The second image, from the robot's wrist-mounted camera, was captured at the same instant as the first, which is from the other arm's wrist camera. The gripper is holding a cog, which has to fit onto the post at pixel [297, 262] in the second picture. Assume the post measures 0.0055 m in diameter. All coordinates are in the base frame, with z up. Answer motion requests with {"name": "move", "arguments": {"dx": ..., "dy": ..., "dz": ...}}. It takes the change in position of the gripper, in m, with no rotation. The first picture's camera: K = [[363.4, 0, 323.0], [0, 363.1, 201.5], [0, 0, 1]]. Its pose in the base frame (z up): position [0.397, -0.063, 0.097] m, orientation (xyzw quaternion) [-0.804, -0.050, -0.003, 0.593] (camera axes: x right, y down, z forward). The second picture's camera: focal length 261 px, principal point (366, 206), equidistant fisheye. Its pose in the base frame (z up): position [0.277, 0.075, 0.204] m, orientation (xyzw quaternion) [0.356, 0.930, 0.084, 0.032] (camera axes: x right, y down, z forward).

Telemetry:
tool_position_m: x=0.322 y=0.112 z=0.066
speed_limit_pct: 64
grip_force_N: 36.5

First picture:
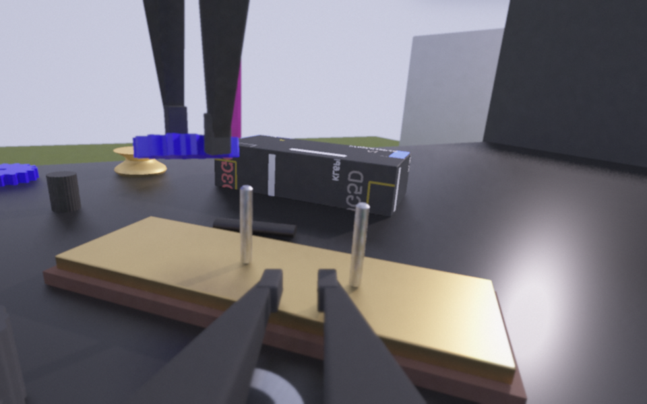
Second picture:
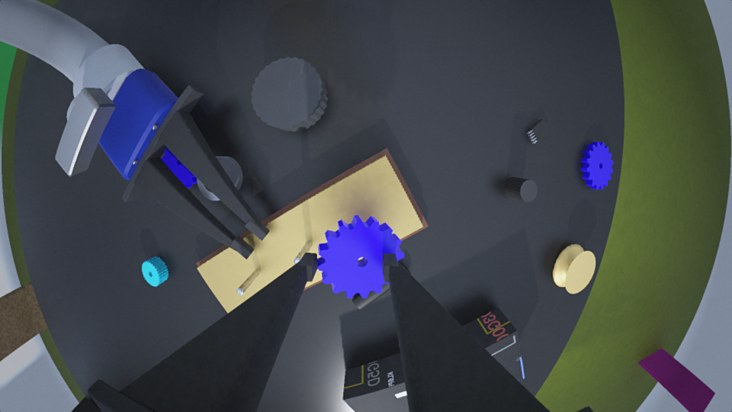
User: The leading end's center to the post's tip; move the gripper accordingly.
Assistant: {"name": "move", "arguments": {"dx": 0.035, "dy": -0.020, "dz": -0.007}}

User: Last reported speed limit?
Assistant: 64%
